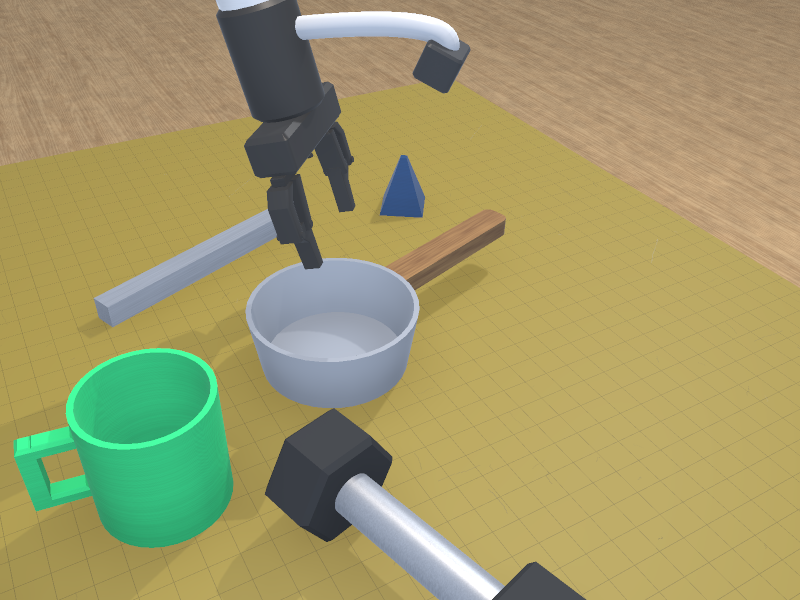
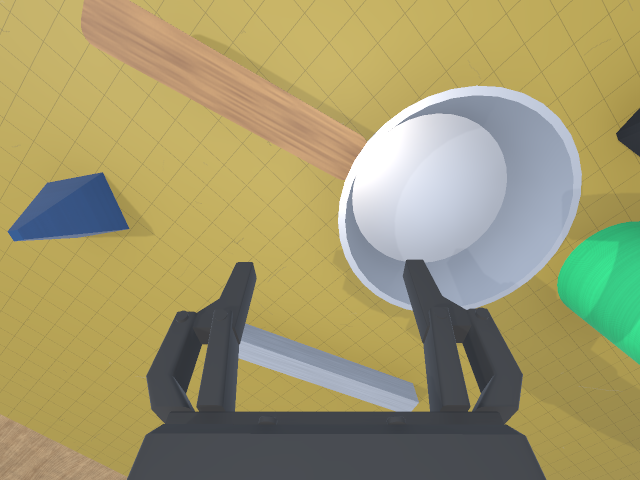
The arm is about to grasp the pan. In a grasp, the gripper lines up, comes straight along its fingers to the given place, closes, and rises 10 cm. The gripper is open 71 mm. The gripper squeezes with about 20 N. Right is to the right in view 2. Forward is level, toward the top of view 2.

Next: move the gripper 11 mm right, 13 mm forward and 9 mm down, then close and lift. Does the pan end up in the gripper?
No
